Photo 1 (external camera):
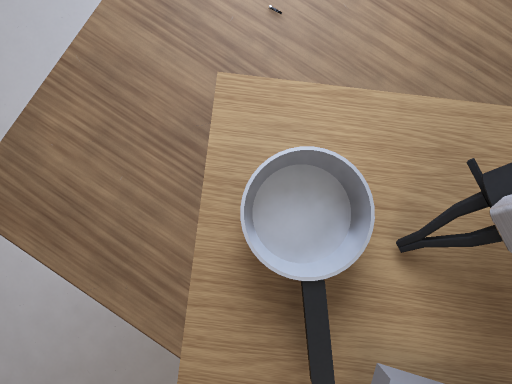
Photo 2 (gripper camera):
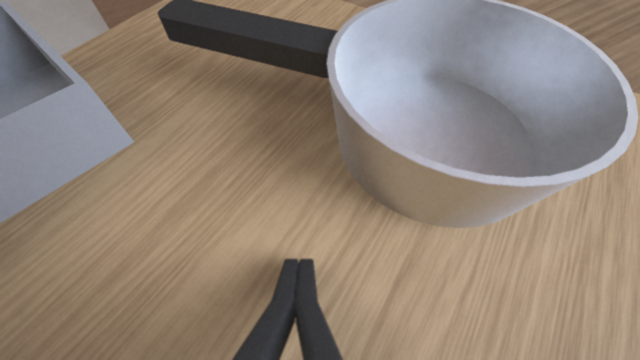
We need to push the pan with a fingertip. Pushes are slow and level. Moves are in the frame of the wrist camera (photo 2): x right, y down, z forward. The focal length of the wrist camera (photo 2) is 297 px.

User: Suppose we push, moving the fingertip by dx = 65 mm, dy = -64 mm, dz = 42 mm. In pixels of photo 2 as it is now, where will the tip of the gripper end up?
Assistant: (416, 137)

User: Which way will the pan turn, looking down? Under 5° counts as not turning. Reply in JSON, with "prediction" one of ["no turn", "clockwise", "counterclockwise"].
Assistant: {"prediction": "no turn"}

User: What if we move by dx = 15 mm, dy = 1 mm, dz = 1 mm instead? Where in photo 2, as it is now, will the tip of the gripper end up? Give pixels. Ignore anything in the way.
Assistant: (333, 273)
